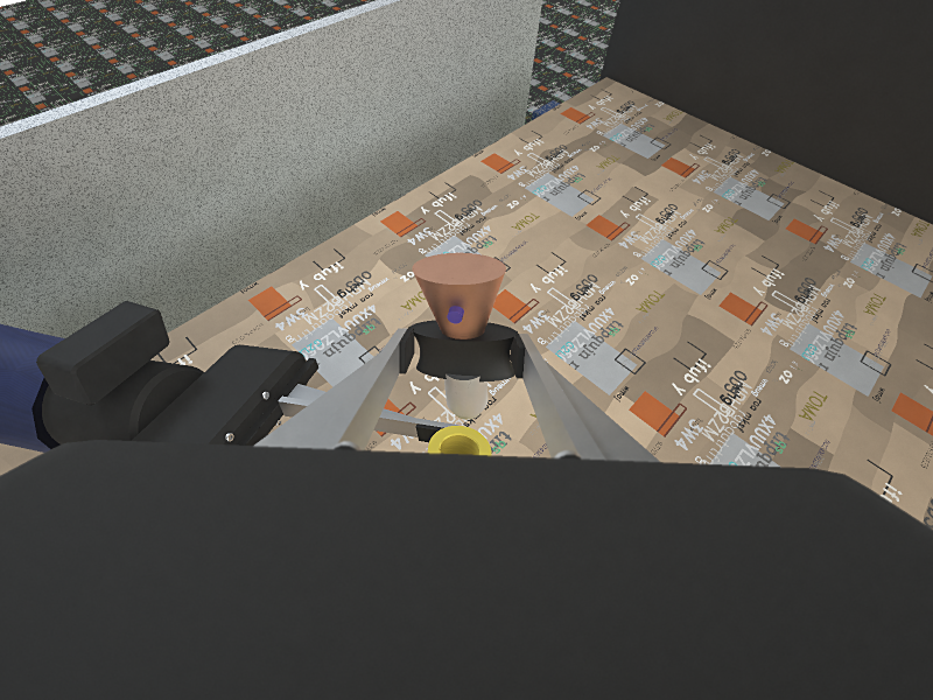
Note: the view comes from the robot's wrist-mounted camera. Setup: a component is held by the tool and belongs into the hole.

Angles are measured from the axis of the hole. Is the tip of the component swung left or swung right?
It's swung right.
